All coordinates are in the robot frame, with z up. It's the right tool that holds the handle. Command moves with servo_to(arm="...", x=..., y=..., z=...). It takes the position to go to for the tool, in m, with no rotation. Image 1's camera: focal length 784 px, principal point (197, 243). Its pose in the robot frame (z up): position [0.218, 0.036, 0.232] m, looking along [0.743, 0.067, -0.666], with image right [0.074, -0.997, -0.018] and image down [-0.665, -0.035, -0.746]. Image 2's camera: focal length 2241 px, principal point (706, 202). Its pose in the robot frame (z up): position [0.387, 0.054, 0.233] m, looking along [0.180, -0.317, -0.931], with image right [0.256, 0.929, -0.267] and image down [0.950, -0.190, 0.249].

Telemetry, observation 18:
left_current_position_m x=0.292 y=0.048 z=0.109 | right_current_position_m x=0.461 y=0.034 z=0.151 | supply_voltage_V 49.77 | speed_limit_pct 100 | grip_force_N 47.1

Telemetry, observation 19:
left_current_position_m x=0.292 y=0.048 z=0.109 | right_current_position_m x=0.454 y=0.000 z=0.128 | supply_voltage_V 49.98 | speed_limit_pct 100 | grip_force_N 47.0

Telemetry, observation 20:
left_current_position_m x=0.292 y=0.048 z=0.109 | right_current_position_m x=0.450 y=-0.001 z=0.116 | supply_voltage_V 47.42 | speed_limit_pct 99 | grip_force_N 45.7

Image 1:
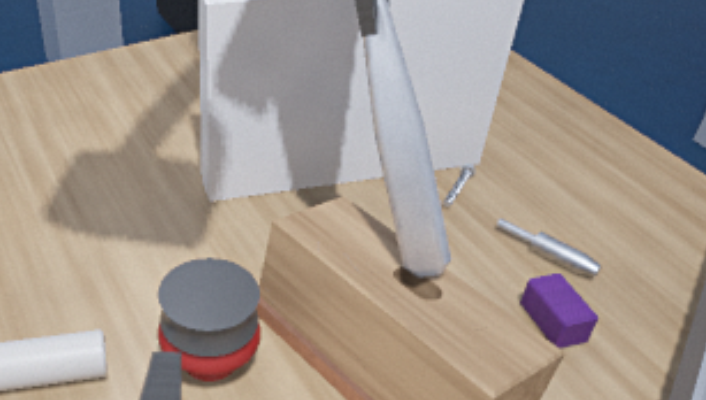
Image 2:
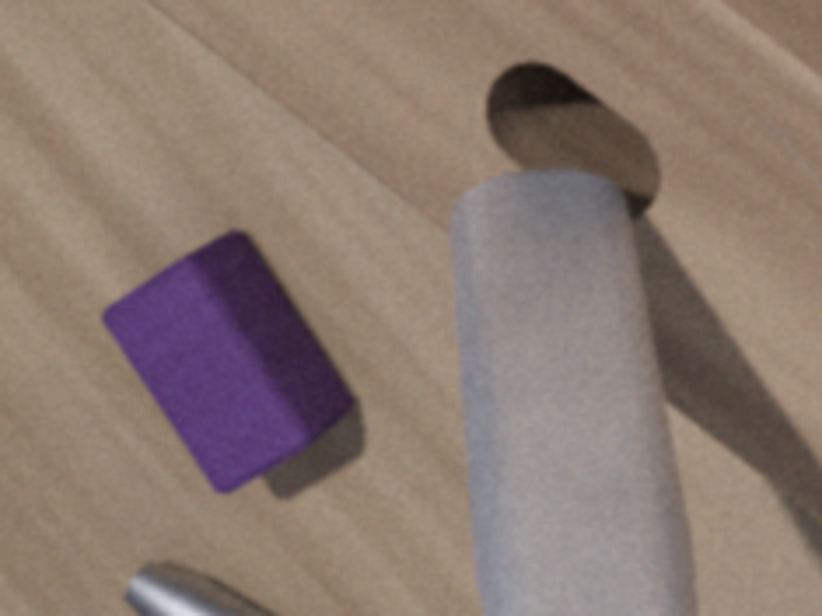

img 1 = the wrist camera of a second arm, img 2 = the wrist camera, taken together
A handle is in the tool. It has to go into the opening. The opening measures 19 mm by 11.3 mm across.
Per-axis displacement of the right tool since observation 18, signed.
x=-0.011 y=-0.035 z=-0.035
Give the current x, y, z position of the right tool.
x=0.450 y=-0.001 z=0.116
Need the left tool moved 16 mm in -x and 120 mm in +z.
servo_to(arm="left", x=0.276, y=0.048, z=0.229)
